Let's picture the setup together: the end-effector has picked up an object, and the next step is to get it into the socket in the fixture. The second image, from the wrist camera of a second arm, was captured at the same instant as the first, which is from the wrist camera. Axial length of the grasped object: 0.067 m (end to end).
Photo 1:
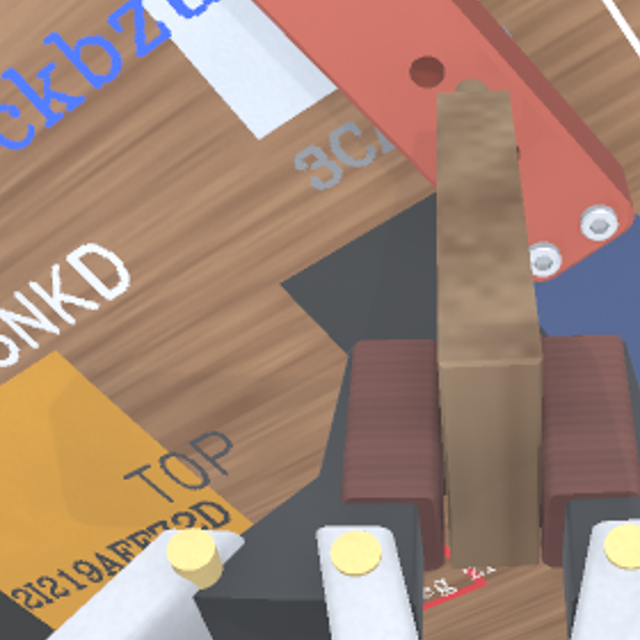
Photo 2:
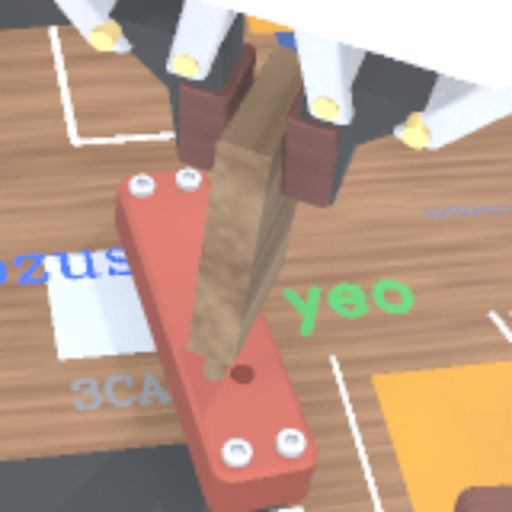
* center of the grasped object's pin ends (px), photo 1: (473, 145)
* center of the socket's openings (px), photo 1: (466, 114)
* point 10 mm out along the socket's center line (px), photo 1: (466, 147)
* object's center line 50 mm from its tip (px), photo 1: (486, 368)
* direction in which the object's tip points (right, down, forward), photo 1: [-0.04, -0.53, 0.85]
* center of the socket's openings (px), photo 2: (230, 341)
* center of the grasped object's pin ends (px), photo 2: (230, 343)
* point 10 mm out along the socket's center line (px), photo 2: (235, 310)
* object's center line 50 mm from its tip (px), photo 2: (261, 167)
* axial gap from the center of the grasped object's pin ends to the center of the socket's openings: 3.5 mm
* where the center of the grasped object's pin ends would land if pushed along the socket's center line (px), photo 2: (228, 354)
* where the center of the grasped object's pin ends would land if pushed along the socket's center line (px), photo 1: (472, 134)

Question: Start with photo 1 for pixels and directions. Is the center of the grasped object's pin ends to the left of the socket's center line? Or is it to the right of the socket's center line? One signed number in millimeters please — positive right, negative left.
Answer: 0.9

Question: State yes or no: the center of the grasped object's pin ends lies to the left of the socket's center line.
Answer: no

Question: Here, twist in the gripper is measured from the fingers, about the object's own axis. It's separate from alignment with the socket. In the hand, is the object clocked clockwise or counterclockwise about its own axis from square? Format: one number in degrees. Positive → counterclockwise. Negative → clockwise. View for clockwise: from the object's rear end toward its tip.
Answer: 0

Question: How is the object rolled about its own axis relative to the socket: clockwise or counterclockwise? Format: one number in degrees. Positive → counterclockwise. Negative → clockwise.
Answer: -38

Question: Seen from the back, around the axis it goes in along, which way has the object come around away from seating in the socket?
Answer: Clockwise

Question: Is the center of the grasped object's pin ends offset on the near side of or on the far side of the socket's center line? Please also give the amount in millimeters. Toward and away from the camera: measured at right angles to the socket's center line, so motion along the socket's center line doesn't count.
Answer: far side, 3.5 mm

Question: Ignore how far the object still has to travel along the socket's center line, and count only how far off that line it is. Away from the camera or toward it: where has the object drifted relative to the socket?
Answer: Away from it
